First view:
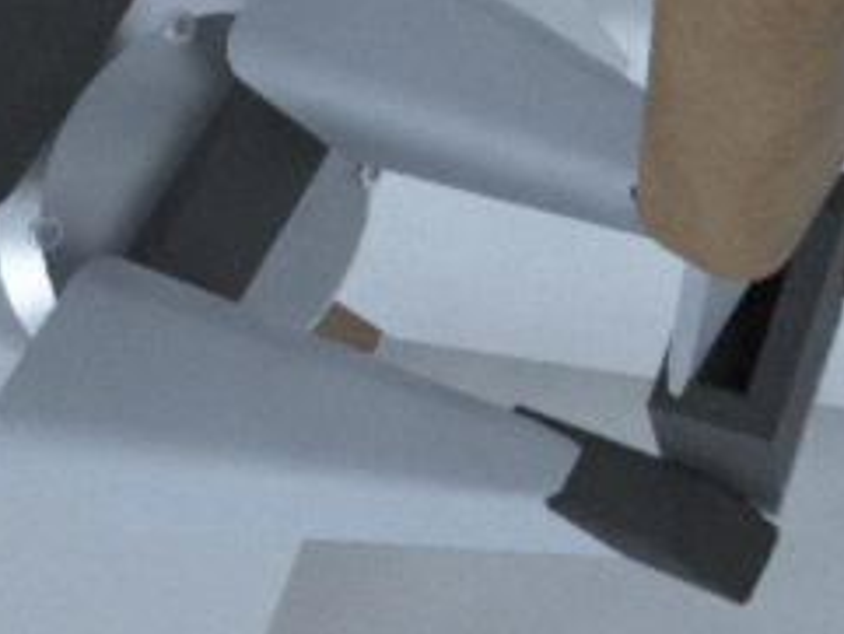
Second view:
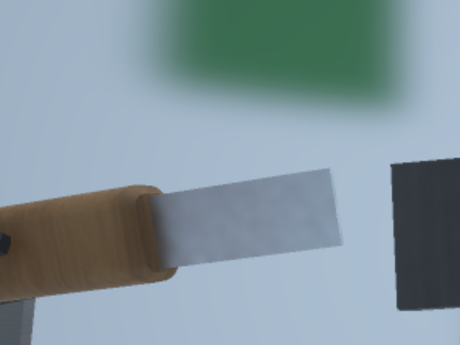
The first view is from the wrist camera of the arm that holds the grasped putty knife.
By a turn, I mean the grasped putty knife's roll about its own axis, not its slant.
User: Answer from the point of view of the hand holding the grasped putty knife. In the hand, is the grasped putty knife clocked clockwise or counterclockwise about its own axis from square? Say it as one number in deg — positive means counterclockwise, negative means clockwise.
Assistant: -28.8

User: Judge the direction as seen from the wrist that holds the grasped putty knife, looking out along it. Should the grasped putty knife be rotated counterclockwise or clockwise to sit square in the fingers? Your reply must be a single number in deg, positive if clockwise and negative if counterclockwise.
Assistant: -28.8

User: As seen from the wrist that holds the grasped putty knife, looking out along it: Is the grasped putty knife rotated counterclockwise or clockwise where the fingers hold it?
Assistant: Clockwise
